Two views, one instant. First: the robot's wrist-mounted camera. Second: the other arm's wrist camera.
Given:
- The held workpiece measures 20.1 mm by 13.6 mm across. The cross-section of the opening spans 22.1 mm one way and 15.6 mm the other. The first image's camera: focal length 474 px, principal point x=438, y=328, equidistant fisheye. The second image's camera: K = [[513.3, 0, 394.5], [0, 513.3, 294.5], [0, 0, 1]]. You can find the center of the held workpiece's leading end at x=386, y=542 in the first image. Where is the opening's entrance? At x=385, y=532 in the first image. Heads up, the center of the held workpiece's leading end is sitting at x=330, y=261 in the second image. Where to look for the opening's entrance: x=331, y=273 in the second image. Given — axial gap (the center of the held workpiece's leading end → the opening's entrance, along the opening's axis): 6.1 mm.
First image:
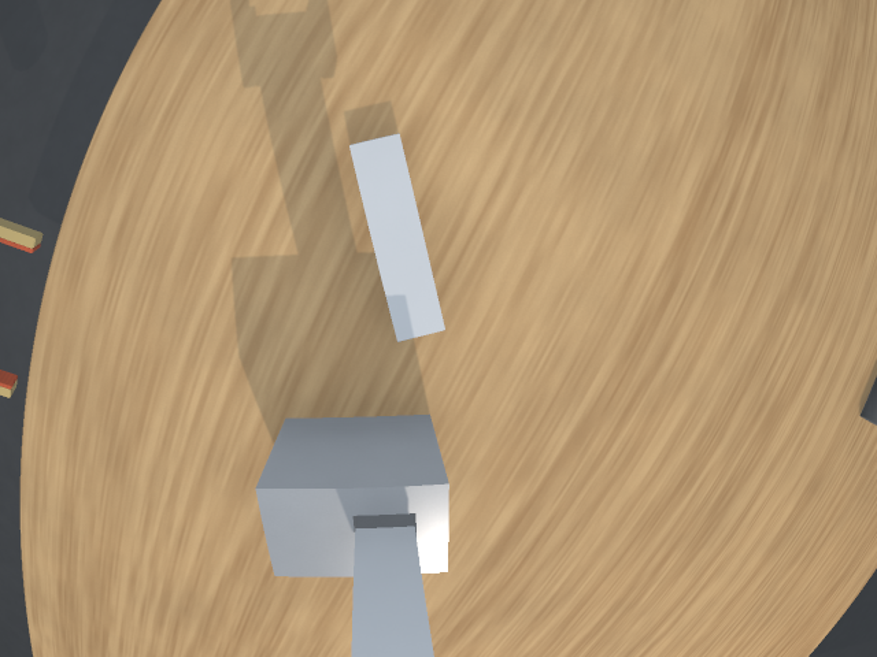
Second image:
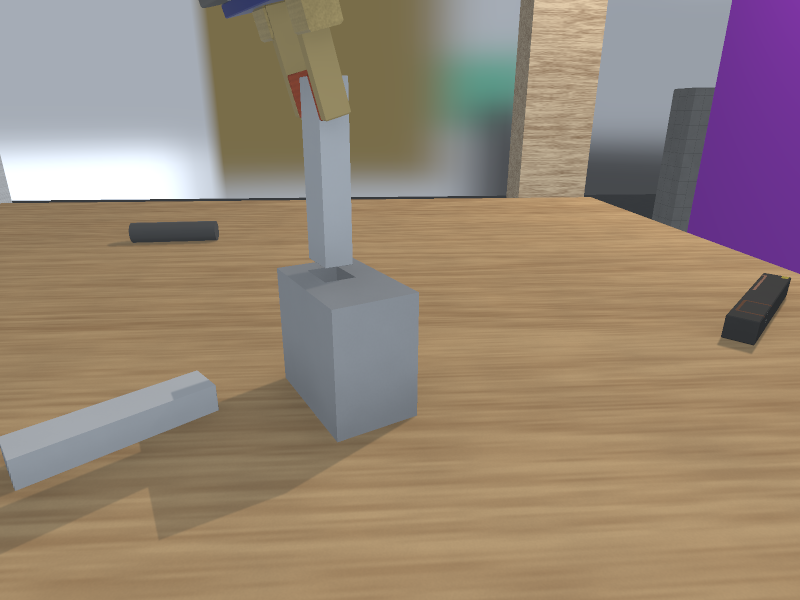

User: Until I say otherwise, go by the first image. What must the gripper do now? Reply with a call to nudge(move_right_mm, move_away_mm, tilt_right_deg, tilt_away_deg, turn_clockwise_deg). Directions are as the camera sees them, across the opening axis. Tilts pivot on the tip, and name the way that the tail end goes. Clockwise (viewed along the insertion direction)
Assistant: nudge(0.0, 0.0, 0, 0, 0)
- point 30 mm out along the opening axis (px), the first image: x=388, y=589
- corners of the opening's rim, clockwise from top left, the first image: x=352, y=515, x=415, y=513, x=416, y=547, x=356, y=549
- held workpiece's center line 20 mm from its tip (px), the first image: x=388, y=581
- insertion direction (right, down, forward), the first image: [-0.12, -0.22, 0.97]
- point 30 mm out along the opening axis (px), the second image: x=328, y=211
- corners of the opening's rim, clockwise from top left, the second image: x=307, y=270, x=336, y=265, x=355, y=277, x=325, y=282
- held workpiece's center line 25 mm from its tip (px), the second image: x=328, y=209
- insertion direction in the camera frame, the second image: [0.00, 0.94, 0.34]
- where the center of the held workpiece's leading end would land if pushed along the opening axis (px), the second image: x=331, y=273
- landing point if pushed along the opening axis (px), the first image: x=385, y=532
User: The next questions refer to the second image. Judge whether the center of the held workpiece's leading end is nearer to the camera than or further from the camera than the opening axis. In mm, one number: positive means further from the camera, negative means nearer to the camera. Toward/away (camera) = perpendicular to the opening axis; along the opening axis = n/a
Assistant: 0
